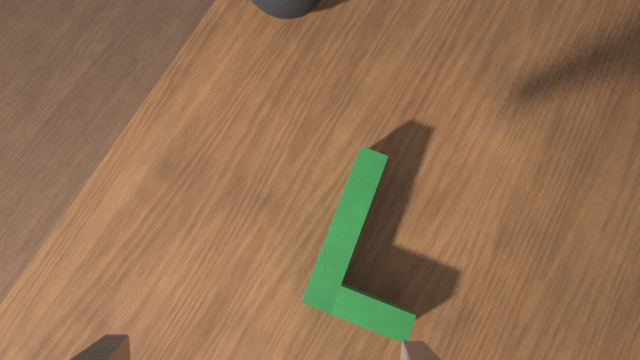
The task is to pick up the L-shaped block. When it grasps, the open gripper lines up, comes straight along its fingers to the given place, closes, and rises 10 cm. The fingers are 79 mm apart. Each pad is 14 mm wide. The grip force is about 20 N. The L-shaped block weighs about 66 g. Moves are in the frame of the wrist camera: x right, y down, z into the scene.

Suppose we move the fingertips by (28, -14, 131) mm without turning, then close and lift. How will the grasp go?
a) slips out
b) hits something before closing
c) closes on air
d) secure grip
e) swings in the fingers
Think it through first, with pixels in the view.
Open fingertips: (277, 238) and (402, 242)
Their height above the table: 15 mm
Way in: clear.
The fingers overlap it by 18 mm from their tips.
Width at the pads: 24 mm
Once gripped, the pads press on it head-on.
Weight: about 66 g
Center of mass: (352, 253)
The pads can hold that.
Answer: d
